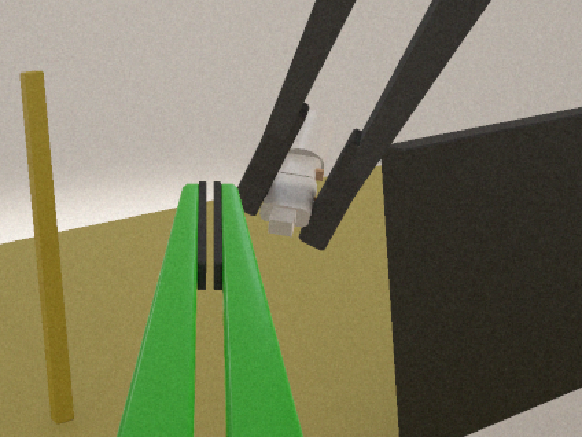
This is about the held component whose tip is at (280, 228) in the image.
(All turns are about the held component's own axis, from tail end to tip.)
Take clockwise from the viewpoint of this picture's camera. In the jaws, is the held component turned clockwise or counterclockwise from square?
counterclockwise

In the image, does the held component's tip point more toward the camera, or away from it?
toward

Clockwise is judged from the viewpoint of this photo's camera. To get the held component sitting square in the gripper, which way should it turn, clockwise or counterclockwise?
clockwise
